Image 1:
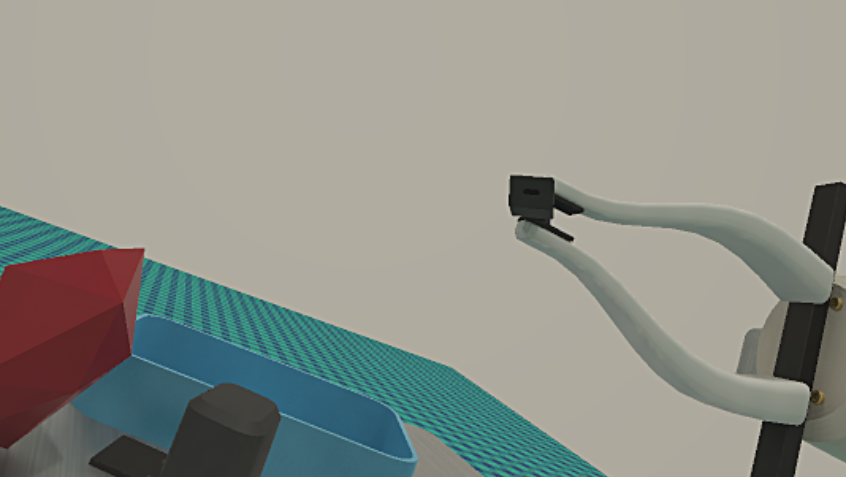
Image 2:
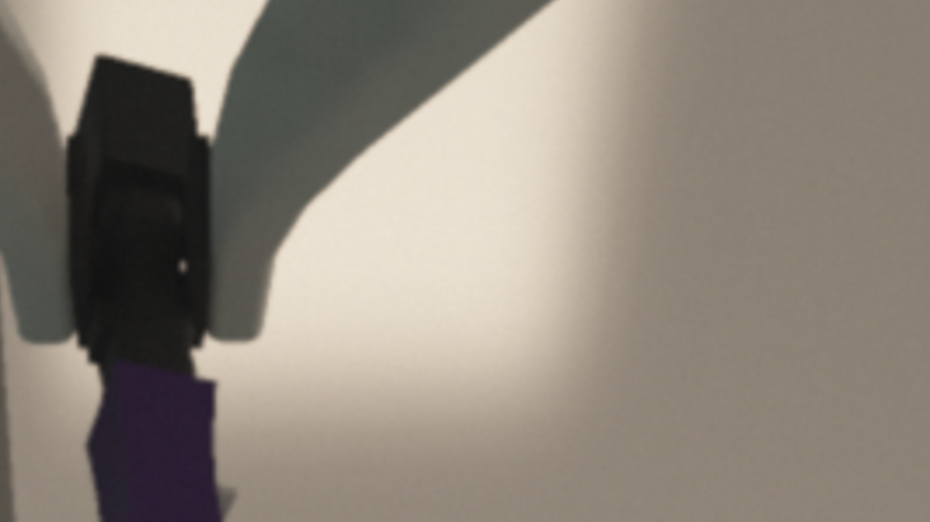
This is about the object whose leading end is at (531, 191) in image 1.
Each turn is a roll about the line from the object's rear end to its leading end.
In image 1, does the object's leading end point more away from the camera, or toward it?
toward
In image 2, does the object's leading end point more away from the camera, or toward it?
away
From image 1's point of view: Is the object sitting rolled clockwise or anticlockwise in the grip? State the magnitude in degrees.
18 degrees anticlockwise
